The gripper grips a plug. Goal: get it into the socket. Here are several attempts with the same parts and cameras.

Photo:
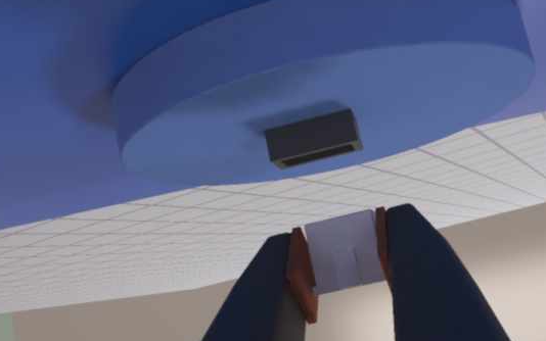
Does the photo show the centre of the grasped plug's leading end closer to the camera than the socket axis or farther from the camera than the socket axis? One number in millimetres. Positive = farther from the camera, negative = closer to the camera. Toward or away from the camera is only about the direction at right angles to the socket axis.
+1
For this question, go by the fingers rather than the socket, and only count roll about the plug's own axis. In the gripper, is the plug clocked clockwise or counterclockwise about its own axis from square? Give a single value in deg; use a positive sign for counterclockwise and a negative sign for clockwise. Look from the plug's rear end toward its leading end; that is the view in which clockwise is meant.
0
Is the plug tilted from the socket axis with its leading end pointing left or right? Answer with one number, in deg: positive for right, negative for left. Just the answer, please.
0
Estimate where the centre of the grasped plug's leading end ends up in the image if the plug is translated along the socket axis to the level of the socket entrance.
[326, 155]
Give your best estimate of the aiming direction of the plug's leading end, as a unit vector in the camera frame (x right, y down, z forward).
[-0.21, -0.96, 0.17]
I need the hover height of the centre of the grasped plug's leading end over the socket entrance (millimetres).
15

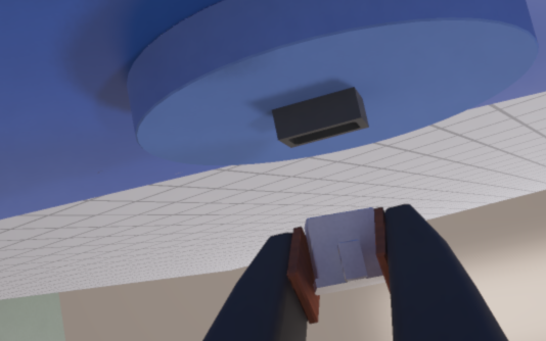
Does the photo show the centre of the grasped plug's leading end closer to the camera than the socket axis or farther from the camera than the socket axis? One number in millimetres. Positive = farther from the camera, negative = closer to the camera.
-2
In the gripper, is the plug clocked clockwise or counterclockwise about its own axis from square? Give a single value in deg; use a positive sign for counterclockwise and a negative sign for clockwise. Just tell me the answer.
-21
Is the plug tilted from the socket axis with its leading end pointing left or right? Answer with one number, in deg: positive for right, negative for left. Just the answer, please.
-1
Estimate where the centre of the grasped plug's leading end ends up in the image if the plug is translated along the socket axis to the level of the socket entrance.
[319, 133]
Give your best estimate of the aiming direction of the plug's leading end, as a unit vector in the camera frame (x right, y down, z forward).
[-0.21, -0.91, 0.36]
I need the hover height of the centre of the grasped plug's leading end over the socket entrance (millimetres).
20

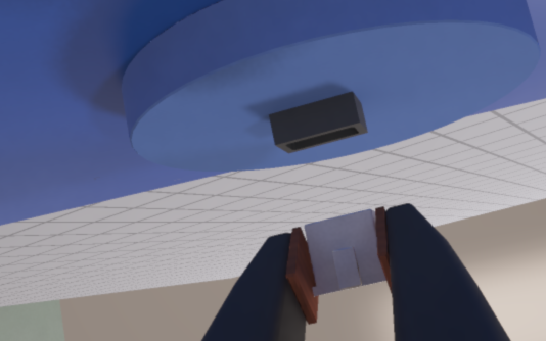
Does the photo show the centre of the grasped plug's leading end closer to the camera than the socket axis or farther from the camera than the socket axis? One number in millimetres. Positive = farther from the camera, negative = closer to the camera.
0
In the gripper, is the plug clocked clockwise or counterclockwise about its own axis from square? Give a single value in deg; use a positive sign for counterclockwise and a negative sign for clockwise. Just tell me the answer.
0
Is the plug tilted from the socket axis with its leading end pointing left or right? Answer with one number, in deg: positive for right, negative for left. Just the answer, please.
0
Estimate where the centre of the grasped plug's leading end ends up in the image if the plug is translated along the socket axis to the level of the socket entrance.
[322, 138]
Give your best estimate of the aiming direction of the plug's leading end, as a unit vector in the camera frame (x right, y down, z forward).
[-0.21, -0.96, 0.17]
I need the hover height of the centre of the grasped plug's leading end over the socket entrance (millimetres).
19

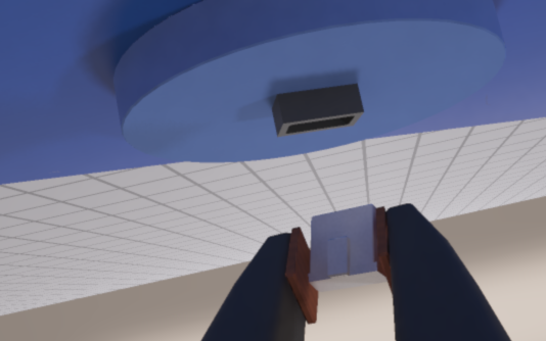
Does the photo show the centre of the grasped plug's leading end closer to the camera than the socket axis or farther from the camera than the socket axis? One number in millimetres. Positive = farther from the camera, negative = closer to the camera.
-6
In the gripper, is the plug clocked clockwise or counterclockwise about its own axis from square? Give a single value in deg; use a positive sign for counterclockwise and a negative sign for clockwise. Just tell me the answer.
+12
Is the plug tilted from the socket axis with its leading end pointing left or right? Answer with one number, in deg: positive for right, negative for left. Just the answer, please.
+11
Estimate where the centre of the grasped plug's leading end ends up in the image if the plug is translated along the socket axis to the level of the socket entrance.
[325, 116]
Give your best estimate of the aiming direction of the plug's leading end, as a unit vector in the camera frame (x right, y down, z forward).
[0.01, -0.89, 0.46]
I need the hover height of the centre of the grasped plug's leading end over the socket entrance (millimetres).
24

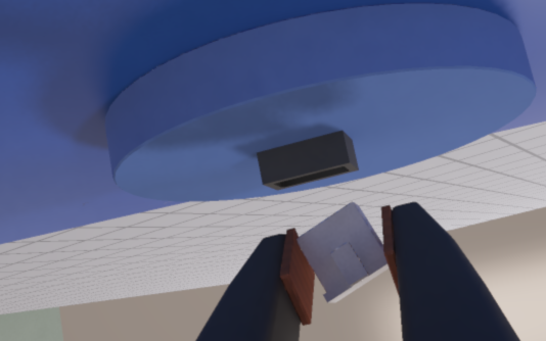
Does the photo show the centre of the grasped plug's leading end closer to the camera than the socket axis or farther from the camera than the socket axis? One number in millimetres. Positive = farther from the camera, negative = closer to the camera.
+3
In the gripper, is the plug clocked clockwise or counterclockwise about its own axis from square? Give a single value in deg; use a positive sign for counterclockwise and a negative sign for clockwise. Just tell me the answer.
+1
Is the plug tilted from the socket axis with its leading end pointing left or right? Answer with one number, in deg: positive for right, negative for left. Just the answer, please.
-19
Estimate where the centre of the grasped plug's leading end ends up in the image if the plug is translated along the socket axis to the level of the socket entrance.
[318, 178]
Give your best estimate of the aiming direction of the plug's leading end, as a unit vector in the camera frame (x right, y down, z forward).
[-0.51, -0.81, 0.28]
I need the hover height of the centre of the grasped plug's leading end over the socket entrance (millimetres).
10

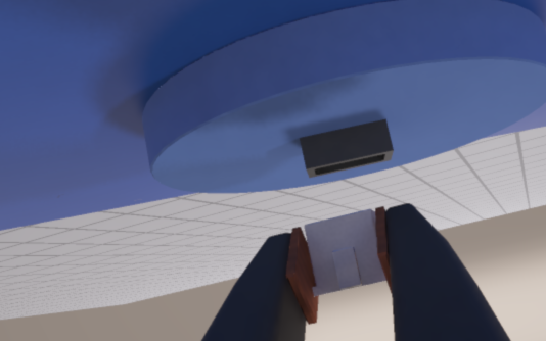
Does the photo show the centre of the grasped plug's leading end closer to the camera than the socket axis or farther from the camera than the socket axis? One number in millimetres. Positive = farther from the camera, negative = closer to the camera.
-1
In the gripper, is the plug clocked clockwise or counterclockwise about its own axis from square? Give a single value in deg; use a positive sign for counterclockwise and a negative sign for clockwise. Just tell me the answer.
0
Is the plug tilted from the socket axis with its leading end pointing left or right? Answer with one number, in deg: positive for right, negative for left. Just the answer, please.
0
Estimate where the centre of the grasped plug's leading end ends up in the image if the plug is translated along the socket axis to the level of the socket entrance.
[329, 168]
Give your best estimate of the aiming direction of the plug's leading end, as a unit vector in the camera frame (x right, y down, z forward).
[-0.21, -0.96, 0.17]
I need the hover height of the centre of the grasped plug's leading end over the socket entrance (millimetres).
12

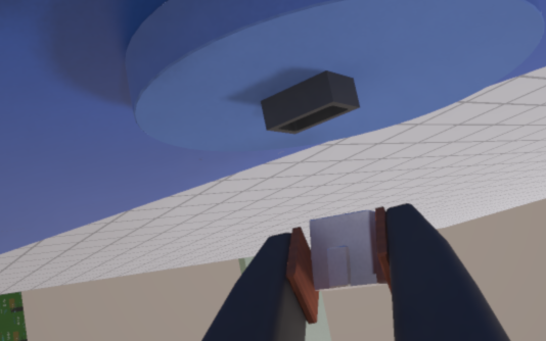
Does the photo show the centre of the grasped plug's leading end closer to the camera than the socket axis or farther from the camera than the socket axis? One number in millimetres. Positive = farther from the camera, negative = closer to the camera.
-1
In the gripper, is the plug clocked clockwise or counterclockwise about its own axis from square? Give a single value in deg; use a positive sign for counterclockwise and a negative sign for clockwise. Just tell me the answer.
+19
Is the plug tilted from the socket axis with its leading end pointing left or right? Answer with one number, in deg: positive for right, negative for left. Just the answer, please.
+8
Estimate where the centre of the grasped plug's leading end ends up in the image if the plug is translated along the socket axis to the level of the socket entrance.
[322, 115]
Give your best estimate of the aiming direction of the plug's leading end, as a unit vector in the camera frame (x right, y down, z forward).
[-0.07, -0.97, 0.21]
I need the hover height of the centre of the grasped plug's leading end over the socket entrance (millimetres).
24

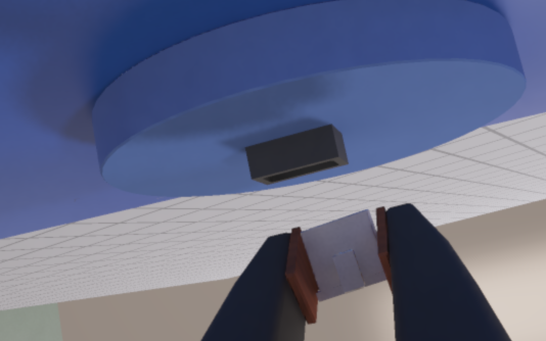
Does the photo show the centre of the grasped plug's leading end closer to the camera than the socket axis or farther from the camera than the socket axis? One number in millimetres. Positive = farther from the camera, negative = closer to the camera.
+3
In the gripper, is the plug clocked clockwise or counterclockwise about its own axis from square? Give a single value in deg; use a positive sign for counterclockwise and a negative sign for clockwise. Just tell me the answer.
-2
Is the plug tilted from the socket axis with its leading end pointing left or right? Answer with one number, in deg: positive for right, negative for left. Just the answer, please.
-7
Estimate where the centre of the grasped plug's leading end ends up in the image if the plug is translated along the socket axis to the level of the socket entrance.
[323, 169]
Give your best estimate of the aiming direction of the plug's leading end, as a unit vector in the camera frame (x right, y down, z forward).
[-0.32, -0.94, 0.07]
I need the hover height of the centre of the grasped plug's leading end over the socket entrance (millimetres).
12
